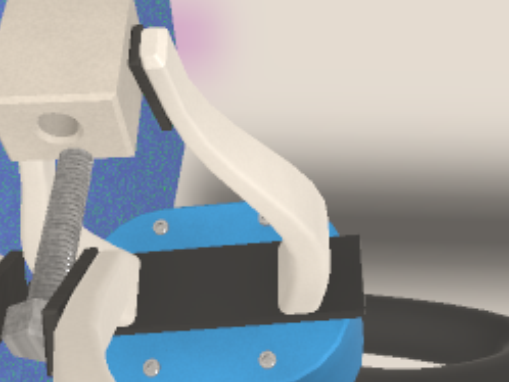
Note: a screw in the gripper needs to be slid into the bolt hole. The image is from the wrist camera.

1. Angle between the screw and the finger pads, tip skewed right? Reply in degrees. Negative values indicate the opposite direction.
+1.2
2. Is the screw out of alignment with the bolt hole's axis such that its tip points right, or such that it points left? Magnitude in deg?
1.1° right
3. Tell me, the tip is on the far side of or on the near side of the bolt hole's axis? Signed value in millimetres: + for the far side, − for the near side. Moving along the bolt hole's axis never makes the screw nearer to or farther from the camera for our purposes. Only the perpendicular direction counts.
-1.8
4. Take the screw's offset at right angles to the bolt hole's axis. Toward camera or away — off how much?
1.8 mm toward the camera.
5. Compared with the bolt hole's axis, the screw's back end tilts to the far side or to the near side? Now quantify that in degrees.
0.4° to the far side
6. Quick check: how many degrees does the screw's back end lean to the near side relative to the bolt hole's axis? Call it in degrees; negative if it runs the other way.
-0.4
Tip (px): [76, 157]
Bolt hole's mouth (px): [57, 128]
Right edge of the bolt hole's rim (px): [78, 132]
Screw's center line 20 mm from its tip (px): [55, 262]
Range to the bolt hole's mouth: 15.5 cm
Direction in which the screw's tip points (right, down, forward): [-0.01, -0.77, 0.64]
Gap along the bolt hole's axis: 6.6 mm
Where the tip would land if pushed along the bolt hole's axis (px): [82, 126]
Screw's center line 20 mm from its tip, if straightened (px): [58, 262]
